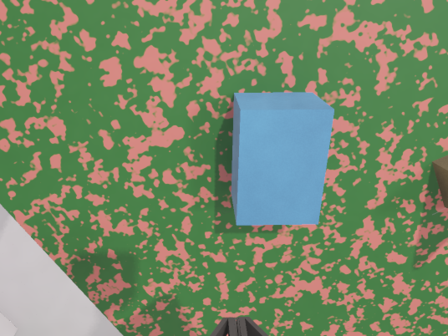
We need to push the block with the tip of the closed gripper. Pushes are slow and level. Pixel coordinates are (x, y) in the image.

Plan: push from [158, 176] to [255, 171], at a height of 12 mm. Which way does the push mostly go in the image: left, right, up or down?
right

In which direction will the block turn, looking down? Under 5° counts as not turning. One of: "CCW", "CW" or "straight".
CCW
